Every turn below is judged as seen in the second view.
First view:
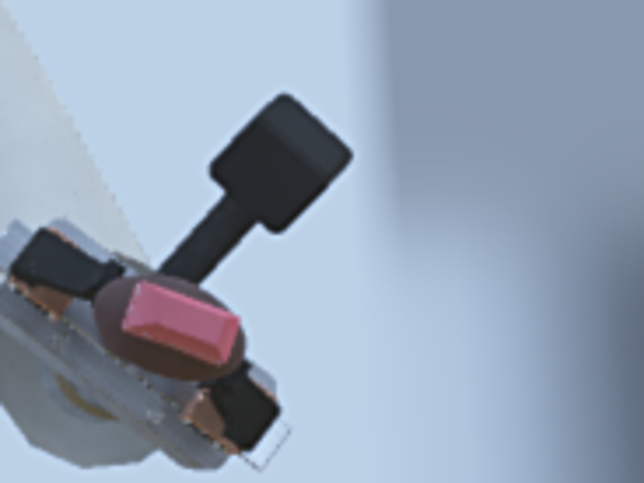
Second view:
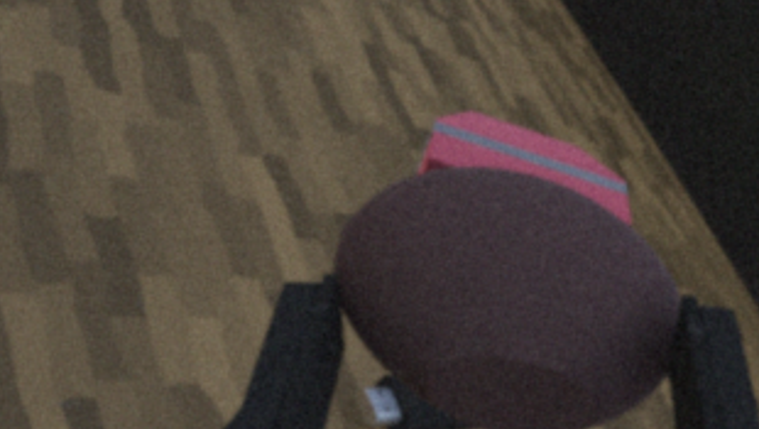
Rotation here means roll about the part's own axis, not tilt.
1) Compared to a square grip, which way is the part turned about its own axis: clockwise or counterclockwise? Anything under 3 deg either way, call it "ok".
Clockwise
